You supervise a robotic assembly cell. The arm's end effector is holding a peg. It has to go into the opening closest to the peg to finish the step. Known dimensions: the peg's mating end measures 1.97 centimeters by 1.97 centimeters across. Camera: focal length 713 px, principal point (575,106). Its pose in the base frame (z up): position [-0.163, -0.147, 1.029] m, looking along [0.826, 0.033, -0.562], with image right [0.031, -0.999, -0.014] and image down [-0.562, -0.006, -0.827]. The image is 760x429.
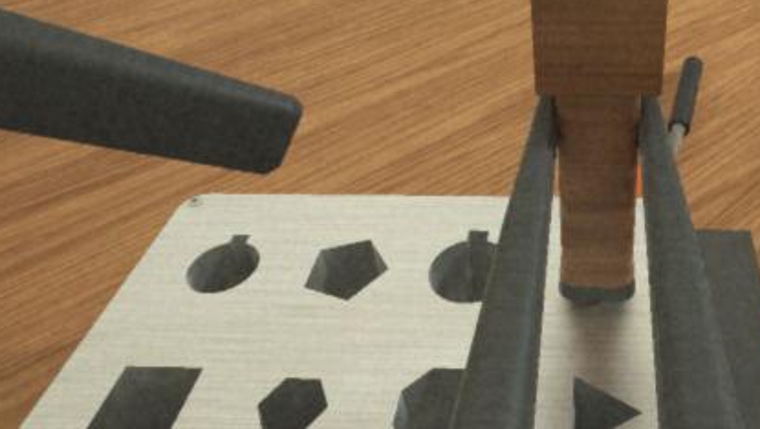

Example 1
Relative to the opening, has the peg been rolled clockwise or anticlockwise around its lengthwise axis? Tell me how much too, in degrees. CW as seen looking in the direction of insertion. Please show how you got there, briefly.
Across its tip, its midline runs from (562,259) to (631,260)
Matched to the opening, that would run from (562,259) to (631,260)
So it's rolled about 0°
Final answer: 0°

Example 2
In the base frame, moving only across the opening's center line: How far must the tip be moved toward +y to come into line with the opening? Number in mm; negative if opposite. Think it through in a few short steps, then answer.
Move to the right ≈ 0.0 mm, along [0.00, -1.00, 0.00]
Move away from the viewer ≈ 0.6 mm, along [1.00, 0.00, 0.00]
y: 0.0 × -1.0 + 0.6 × 0.0 = 0.0 mm
Final answer: 0.0

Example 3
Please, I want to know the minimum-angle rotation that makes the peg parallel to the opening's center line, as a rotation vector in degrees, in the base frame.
[0, 0, 0]

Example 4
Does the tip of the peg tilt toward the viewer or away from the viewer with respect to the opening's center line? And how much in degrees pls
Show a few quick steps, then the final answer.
If it were straight, the peg would be seen about 44° from end-on
It's seen about 44° from end-on
Its back end leans 44 - 44 = 0°
Final answer: 0°

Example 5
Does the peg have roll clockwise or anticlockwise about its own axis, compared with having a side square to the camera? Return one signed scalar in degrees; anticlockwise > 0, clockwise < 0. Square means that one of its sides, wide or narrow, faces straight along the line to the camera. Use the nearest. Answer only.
0

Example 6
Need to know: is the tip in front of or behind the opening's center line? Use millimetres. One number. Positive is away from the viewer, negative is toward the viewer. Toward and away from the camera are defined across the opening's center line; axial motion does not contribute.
-0.6

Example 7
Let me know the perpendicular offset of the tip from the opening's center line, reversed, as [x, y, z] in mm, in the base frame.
[0.6, 0.0, 0.0]

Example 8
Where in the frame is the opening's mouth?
(597,271)

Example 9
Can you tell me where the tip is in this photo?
(597,260)

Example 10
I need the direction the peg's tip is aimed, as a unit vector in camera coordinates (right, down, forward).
[0.01, 0.83, 0.56]

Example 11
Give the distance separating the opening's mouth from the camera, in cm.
21.3 cm

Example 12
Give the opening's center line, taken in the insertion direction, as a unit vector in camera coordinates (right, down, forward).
[0.01, 0.83, 0.56]

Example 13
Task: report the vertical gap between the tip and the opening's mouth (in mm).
5.5 mm

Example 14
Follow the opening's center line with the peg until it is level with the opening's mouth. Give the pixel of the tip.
(597,273)
